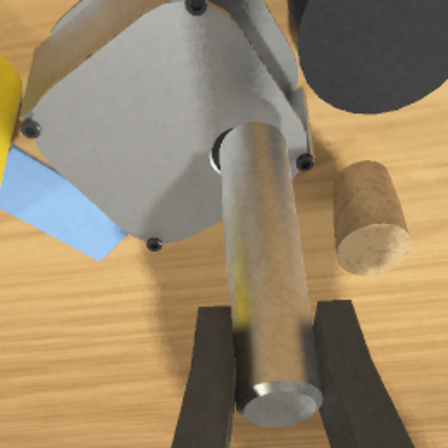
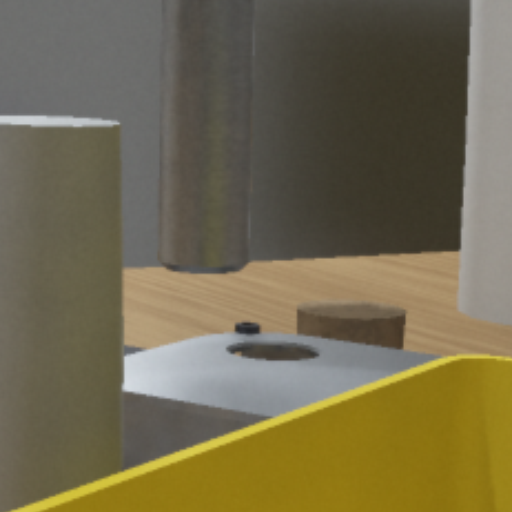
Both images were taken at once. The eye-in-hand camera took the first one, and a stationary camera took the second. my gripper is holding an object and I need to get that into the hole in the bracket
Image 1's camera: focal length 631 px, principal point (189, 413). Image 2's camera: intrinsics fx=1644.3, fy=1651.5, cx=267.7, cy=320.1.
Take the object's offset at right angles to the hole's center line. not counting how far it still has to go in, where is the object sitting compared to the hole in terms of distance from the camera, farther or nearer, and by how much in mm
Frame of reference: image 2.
nearer, 5.1 mm
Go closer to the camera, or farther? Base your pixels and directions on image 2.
Farther.
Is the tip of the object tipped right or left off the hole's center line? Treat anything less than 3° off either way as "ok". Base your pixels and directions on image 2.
ok
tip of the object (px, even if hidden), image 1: (252, 147)
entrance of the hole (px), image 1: (241, 154)
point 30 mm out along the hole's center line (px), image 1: (244, 220)
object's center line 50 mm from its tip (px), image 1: (266, 279)
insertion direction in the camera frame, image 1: [0.01, -0.87, 0.49]
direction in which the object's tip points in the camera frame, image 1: [-0.02, -0.87, 0.49]
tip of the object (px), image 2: (203, 269)
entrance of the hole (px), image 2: (274, 350)
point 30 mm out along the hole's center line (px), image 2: (280, 212)
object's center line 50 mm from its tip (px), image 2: (208, 28)
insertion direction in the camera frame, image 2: [-0.04, 0.98, 0.18]
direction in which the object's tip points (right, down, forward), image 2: [-0.03, 0.99, 0.16]
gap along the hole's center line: 18.0 mm
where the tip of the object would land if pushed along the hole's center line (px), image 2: (200, 352)
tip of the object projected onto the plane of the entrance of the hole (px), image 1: (250, 108)
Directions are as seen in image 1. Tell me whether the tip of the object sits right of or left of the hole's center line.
right
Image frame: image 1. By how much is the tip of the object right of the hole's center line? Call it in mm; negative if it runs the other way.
3.5
